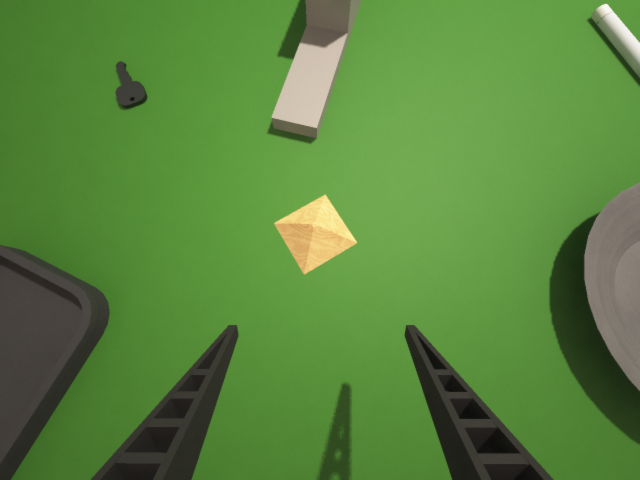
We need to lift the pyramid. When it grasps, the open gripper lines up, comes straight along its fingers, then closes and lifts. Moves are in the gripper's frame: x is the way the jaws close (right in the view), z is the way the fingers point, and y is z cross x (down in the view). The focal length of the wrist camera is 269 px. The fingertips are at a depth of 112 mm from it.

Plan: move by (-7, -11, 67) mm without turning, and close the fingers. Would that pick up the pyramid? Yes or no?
No

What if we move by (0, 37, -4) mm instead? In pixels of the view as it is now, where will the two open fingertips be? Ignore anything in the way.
(245, 396) and (397, 397)

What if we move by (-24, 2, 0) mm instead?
(181, 334) and (346, 334)

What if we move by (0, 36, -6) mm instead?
(244, 401) and (399, 401)

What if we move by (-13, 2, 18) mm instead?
(222, 306) and (367, 305)

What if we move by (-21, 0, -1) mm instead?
(186, 331) and (355, 331)
